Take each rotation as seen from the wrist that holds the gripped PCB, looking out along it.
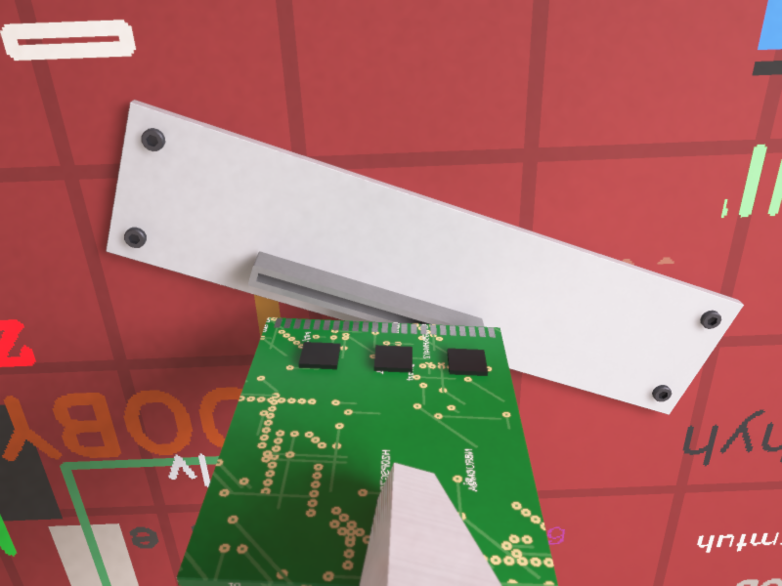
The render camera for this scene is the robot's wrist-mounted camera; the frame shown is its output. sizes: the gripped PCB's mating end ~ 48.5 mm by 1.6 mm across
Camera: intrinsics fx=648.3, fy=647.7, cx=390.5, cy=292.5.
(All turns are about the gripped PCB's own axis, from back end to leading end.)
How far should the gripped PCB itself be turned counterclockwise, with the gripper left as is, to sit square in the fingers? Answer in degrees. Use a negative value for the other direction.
-17.1
